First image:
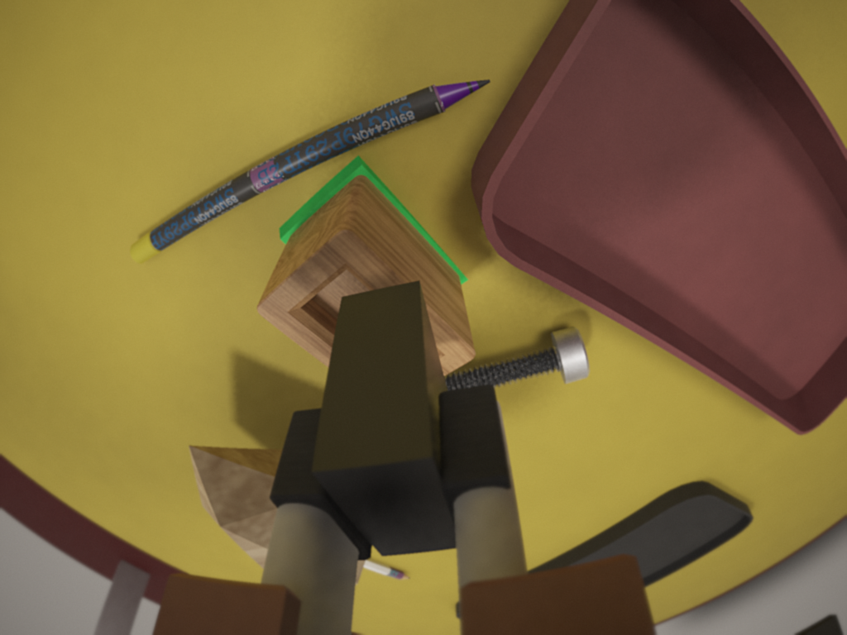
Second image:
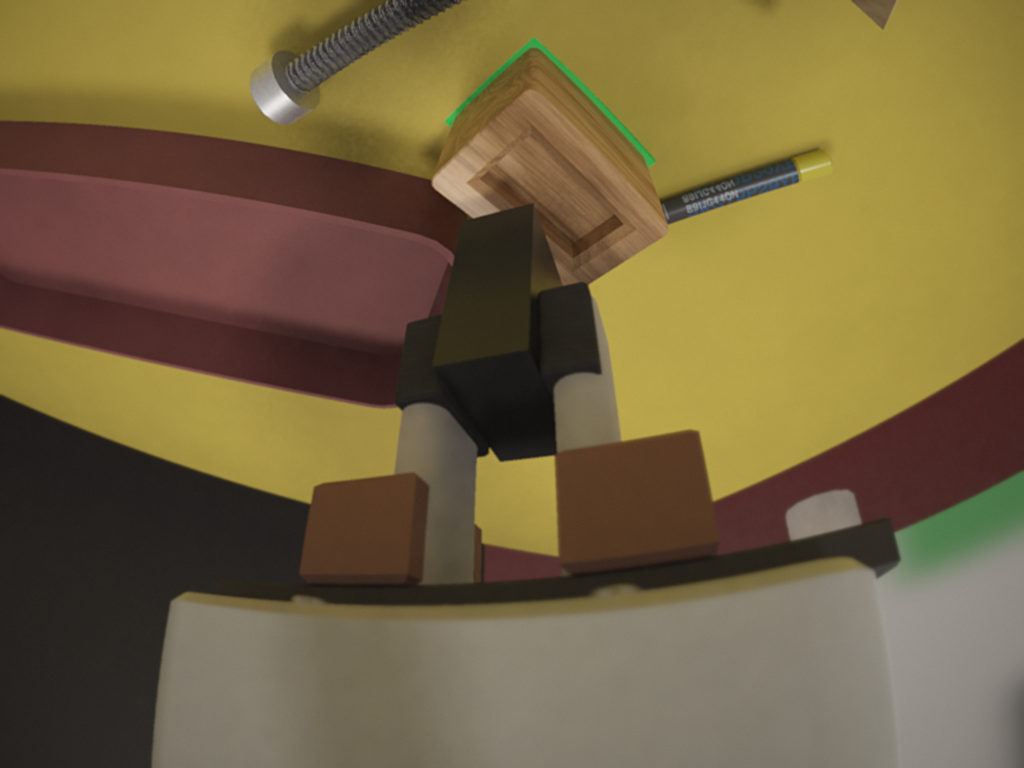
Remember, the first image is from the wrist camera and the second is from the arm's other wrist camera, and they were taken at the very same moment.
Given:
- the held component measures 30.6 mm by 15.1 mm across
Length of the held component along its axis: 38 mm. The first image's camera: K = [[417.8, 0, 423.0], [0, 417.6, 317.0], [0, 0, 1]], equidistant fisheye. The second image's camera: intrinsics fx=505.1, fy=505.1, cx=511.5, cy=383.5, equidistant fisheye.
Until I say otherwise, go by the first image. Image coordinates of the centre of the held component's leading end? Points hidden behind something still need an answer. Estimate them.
x=399, y=348

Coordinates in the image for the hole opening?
x=368, y=334

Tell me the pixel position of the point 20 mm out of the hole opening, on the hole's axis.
x=363, y=396

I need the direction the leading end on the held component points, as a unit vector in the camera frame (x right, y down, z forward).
[-0.05, -0.60, 0.80]

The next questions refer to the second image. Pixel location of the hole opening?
x=554, y=205

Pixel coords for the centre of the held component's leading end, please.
x=520, y=268

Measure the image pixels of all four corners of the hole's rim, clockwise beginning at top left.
x=478, y=183, x=531, y=137, x=625, y=228, x=573, y=263

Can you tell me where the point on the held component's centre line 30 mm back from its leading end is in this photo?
x=514, y=377

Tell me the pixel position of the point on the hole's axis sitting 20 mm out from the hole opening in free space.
x=555, y=259

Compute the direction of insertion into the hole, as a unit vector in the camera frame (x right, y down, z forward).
[0.05, -0.79, 0.61]

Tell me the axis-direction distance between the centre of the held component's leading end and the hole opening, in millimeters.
13.4 mm

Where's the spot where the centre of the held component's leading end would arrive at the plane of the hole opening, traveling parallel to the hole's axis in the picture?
x=522, y=232

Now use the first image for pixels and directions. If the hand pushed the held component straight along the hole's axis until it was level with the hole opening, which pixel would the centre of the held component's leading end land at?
x=399, y=309

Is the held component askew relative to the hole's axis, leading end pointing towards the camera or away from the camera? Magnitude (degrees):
Away, 1°

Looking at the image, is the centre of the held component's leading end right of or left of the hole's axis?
Right

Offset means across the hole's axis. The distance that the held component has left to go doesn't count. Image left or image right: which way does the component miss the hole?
Image right

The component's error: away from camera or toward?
Toward the camera.

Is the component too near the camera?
Yes

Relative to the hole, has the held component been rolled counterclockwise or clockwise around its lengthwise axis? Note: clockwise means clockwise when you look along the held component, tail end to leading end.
Clockwise

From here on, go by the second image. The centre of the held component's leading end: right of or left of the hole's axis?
Left
